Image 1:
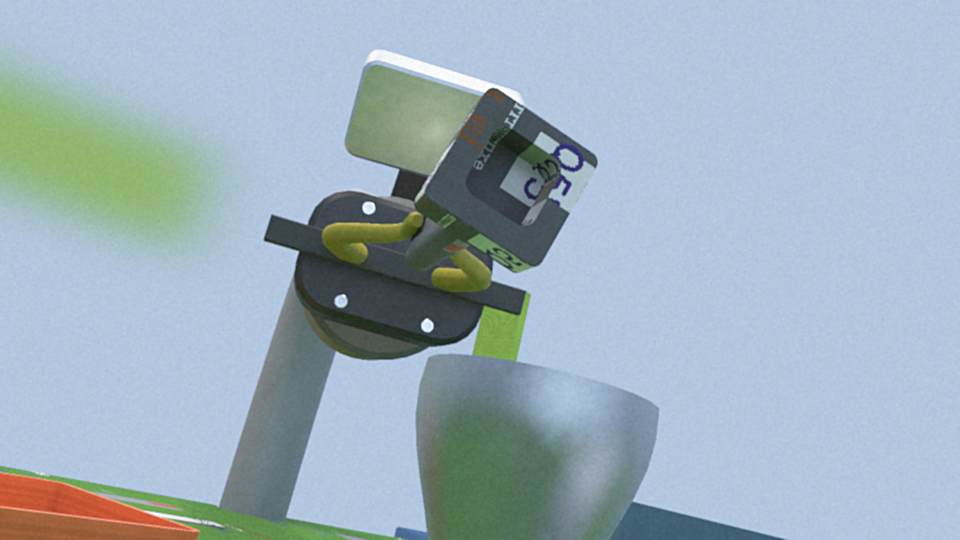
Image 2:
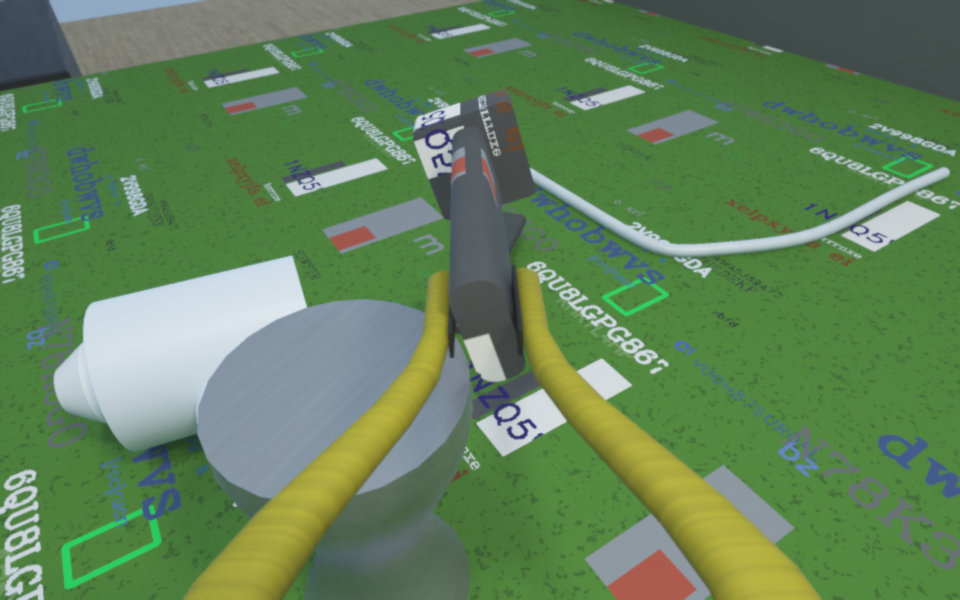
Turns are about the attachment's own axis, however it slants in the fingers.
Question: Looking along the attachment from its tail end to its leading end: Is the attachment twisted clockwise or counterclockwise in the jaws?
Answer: Counterclockwise

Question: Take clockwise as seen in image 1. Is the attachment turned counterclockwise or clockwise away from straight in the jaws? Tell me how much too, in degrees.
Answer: Clockwise, 16 degrees
